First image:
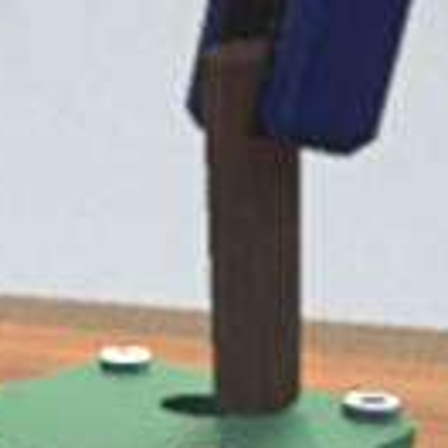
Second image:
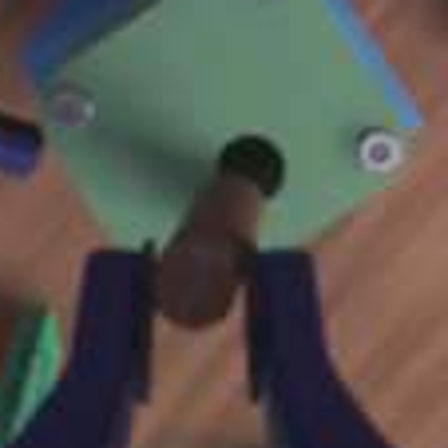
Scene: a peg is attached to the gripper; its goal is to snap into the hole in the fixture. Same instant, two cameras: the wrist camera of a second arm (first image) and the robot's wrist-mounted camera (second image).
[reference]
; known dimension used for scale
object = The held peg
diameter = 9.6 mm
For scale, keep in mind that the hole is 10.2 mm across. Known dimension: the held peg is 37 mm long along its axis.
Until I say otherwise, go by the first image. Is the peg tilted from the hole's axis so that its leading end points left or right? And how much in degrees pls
4° right
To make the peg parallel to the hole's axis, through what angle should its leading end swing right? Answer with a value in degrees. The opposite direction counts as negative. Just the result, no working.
-4
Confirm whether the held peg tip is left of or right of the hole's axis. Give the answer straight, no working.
right
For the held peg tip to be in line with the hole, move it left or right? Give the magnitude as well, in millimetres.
6 mm left
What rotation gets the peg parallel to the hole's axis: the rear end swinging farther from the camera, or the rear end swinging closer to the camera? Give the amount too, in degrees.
11° farther
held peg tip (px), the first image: (257, 398)
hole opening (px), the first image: (204, 404)
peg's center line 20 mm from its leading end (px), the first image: (253, 220)
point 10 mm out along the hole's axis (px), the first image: (207, 314)
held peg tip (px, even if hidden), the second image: (231, 207)
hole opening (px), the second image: (250, 169)
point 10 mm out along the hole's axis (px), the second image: (254, 195)
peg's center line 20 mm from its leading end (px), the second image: (213, 245)
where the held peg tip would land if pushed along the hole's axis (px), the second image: (231, 204)
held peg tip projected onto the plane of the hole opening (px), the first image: (256, 407)
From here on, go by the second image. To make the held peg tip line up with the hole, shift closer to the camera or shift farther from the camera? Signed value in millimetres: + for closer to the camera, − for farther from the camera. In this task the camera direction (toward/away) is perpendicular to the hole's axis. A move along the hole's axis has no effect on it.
5
